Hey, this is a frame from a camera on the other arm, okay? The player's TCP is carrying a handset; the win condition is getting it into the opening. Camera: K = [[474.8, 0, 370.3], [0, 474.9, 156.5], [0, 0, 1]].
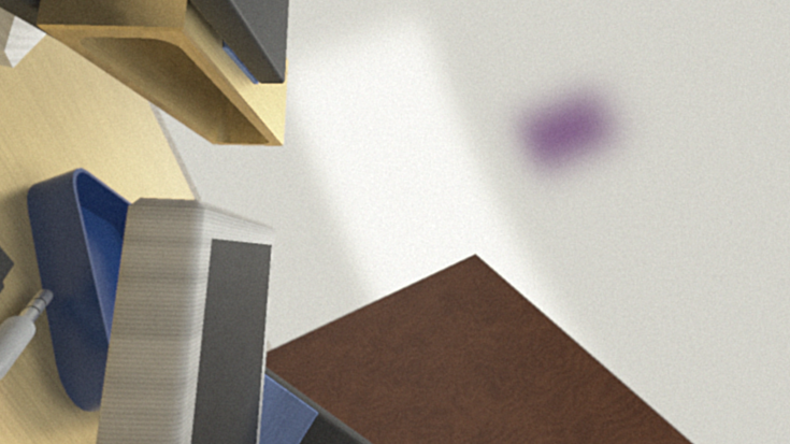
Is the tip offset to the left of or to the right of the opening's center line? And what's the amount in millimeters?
Right, 6 mm
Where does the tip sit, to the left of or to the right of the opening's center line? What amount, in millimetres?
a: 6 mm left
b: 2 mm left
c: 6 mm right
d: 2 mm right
c
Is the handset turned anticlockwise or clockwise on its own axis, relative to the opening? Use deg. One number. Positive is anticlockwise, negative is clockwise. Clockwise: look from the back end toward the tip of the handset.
-2
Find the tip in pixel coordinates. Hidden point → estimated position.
(225, 215)
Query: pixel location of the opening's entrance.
(202, 107)
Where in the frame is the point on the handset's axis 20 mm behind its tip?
(214, 322)
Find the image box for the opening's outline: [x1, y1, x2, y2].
[67, 36, 271, 144]
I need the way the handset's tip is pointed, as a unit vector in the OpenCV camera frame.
[0.04, -0.98, 0.20]
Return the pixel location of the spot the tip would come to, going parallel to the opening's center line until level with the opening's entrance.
(234, 108)
